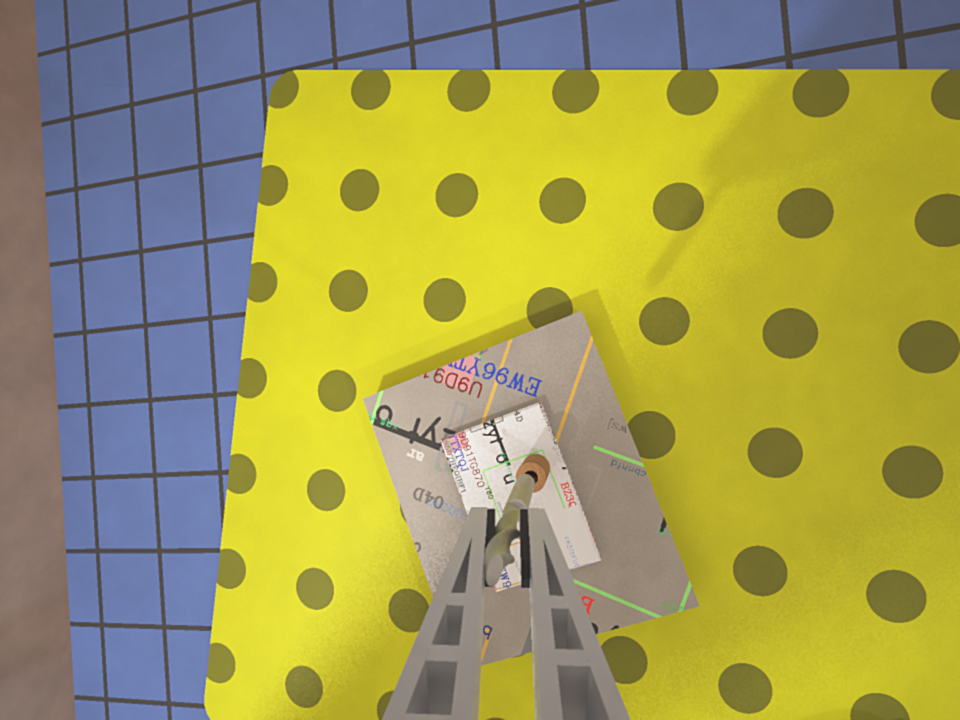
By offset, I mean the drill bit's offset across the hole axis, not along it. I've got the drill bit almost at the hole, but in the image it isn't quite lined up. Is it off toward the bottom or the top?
top
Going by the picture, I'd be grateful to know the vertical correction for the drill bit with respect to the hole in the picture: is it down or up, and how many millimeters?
Down, 8.8 mm
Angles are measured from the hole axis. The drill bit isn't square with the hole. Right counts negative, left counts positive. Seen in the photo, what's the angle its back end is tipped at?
-2.9°
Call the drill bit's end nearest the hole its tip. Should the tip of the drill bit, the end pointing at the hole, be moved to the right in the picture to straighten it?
Yes
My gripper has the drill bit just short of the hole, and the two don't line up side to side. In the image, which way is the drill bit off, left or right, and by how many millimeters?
Right, 4.0 mm
